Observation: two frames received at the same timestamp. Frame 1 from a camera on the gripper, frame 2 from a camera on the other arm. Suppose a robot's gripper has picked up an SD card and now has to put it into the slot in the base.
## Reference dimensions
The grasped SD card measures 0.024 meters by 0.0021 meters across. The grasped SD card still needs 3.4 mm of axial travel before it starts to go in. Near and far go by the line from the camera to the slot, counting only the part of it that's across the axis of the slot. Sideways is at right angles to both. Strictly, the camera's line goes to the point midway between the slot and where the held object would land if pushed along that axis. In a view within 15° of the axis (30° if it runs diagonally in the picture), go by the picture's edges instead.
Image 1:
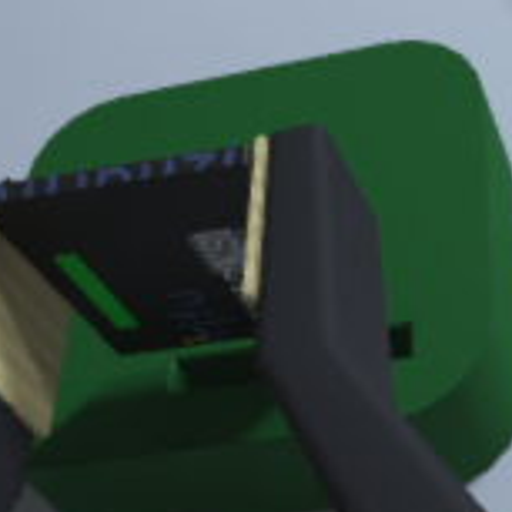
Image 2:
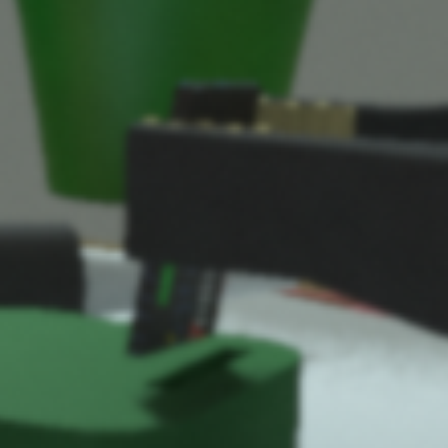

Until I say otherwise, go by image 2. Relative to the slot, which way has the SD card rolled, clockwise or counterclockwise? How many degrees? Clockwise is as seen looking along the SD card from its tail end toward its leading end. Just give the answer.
1 deg counterclockwise

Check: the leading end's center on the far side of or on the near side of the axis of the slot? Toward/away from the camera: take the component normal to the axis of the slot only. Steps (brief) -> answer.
Image 2: leading end at x=171, y=345, slot at x=200, y=366
Image 1: leading end at x=231, y=333, slot at x=288, y=358
Let g be the gap along the axis, d the offset away from image 2's camera, and s the offset to the right in image 2
s ≈ -3.6 mm
In image 2 it looks 2.4 mm out along the axis: 0.98 g + 0.21 d = 2.4
In image 1 it looks -3.4 mm across the axis (right is positive): 0.99 d - 0.16 s = -3.4
Solving: g = 3.3 mm, d = -4.0 mm
Answer: Near side

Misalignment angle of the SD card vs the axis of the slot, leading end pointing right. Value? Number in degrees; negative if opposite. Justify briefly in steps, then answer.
Leading end at x=171, y=345
30 mm back along its center line: x=218, y=101
If it were straight, that would be at x=179, y=97
The difference has a component of 38.9 px right
At about 8.45 px/mm, that's 38.9 / 8.45 = 4.6 mm
Its tail end leans asin(4.6 / 30) = 9° that way, so its leading end points left
Answer: -9
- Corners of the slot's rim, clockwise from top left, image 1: x=174, y=360, x=409, y=323, x=409, y=355, x=170, y=391
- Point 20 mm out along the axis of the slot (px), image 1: x=214, y=246
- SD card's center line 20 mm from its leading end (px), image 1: x=160, y=242
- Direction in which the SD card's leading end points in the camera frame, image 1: [0.22, 0.52, 0.82]
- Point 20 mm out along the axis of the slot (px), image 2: x=206, y=204
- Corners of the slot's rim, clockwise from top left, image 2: x=144, y=384, x=224, y=346, x=252, y=350, x=174, y=388
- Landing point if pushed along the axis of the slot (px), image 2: x=170, y=372
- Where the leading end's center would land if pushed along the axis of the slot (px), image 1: x=243, y=350

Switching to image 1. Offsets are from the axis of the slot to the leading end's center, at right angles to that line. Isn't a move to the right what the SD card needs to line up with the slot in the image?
Yes

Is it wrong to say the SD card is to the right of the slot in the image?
Yes
